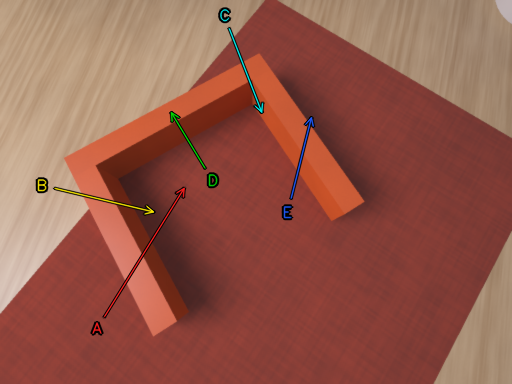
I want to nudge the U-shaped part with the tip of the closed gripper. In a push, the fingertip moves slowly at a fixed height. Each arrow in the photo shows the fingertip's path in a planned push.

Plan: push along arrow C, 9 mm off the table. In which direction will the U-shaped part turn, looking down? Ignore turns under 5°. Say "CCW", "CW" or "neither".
CW

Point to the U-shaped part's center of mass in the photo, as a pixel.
(202, 164)
